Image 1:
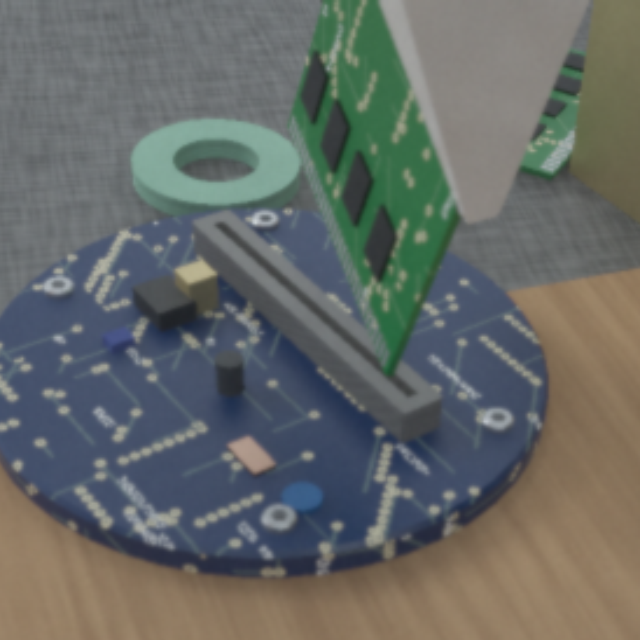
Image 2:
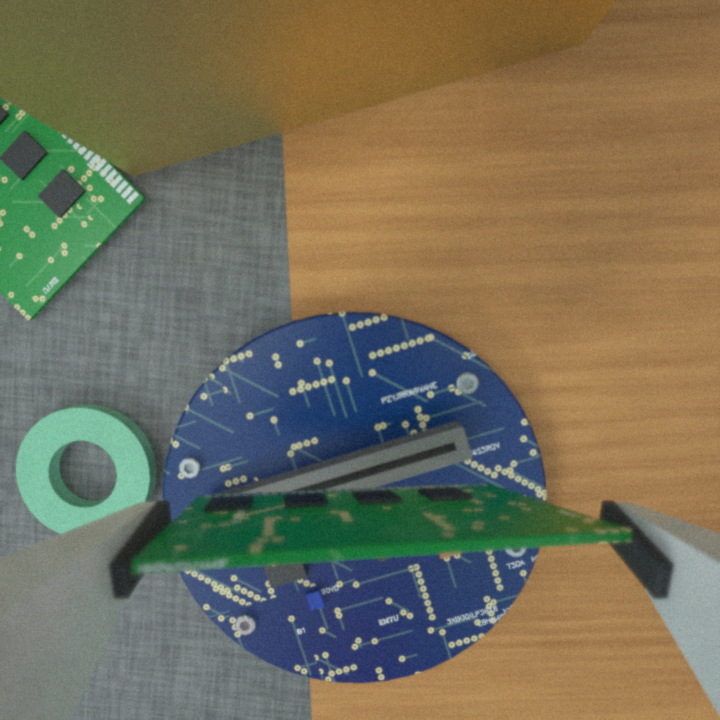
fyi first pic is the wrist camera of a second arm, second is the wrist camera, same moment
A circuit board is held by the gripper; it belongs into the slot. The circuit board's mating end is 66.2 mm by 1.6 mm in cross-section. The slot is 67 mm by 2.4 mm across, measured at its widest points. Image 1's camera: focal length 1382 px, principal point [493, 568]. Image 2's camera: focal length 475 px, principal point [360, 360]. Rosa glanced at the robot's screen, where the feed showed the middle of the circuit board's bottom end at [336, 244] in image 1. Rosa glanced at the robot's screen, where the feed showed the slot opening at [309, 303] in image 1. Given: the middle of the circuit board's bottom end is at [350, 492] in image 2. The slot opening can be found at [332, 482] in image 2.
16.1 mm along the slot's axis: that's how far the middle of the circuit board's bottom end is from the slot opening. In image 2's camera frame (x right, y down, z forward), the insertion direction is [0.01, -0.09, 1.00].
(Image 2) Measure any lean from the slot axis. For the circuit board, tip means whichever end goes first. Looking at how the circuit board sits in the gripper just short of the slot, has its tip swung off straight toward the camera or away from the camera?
Its tip has swung 14° away from the camera.
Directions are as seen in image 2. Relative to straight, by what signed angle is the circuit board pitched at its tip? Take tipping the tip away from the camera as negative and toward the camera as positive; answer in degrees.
-14°
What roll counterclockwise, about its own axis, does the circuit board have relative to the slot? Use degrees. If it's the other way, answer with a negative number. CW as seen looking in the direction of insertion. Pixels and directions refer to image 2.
-17
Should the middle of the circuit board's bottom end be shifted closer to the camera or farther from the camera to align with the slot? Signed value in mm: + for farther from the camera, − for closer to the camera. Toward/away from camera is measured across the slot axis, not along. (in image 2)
+4.4
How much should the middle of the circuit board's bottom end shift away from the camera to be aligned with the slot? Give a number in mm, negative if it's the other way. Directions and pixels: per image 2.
+4.4
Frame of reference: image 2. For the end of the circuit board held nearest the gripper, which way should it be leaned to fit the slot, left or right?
left
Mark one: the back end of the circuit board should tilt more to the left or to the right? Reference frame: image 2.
left
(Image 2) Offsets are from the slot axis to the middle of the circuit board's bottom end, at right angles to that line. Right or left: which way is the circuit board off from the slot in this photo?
It's off to the right.
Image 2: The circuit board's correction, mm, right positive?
-4.7 mm
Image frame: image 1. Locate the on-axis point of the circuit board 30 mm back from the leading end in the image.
[383, 107]
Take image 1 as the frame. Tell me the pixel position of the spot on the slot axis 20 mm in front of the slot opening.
[309, 212]
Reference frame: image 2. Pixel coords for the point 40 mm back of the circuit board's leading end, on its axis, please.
[391, 535]
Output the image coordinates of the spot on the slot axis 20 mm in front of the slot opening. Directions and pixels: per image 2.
[326, 514]
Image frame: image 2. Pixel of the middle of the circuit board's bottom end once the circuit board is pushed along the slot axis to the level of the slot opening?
[353, 469]
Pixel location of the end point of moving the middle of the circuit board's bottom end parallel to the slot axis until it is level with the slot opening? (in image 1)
[335, 316]
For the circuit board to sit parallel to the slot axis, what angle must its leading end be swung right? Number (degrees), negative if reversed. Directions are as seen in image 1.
+14
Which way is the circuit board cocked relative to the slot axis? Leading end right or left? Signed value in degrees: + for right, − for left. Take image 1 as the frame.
-14
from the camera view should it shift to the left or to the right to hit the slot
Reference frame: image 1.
to the left
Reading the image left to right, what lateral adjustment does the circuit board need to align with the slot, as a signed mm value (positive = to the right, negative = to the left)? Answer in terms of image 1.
-5.0 mm
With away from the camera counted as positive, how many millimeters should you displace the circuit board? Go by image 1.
4.0 mm
